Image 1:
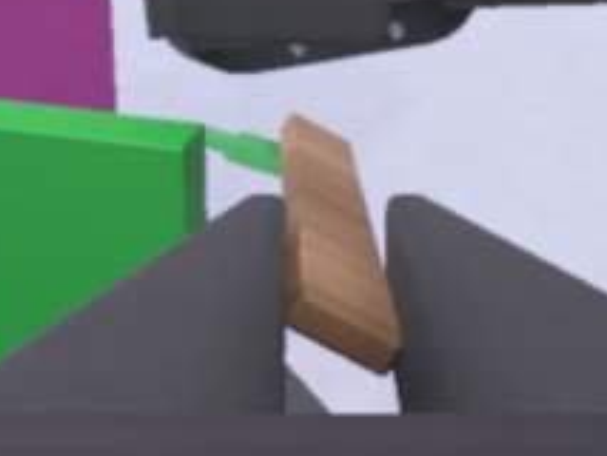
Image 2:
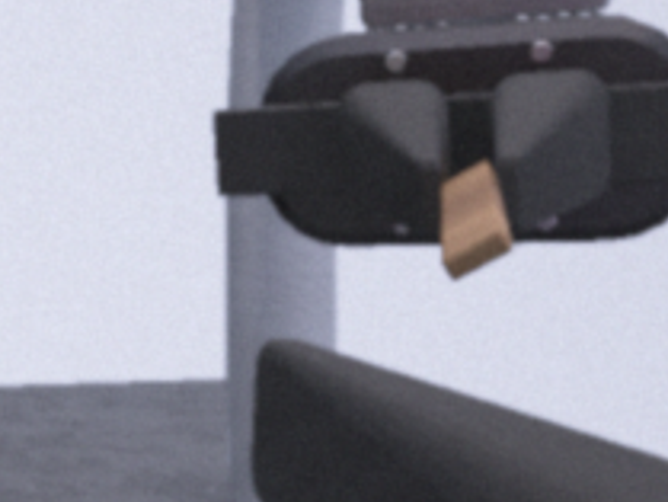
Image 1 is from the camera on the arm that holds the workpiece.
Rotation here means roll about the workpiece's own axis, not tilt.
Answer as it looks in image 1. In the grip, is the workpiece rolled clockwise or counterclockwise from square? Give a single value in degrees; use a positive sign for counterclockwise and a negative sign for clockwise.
-29
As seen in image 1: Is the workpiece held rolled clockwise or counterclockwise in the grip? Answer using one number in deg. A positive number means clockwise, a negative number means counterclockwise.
29
